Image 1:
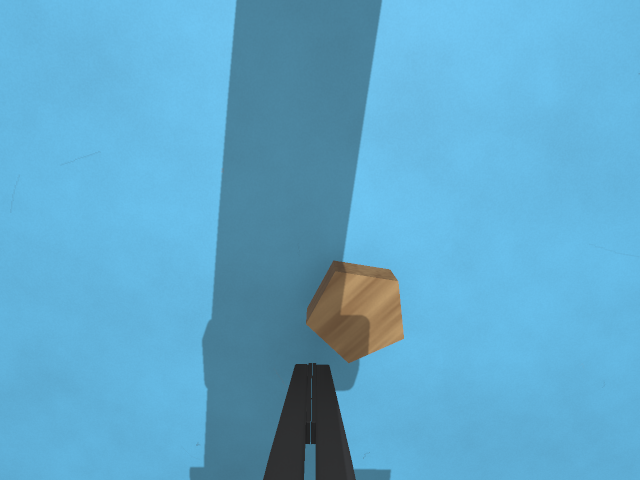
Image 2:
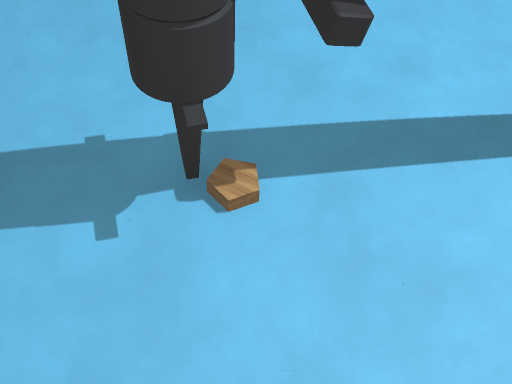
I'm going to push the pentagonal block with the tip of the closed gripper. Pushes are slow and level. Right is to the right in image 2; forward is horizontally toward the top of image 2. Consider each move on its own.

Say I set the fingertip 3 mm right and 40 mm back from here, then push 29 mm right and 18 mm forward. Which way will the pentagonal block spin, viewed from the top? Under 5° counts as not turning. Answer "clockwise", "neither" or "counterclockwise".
counterclockwise

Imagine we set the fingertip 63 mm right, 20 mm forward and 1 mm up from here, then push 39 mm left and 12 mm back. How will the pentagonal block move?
It slides, and turns counterclockwise by about 25° (seen from above).

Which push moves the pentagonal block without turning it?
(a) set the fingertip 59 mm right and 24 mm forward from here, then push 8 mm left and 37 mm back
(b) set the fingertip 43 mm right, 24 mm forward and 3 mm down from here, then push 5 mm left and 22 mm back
(b)
